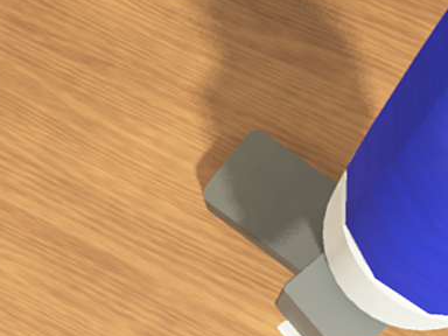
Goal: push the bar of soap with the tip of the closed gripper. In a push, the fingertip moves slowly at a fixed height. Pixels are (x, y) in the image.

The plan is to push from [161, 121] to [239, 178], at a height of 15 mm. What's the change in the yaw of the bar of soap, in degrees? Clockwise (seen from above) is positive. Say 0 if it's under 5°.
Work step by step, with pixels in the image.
In the image, it goes mostly right.
The center of mass is at [282, 206].
The push's line passes through the center of mass.
Pushing right, through the center of mass, slides it with almost no turn.
Answer: 0
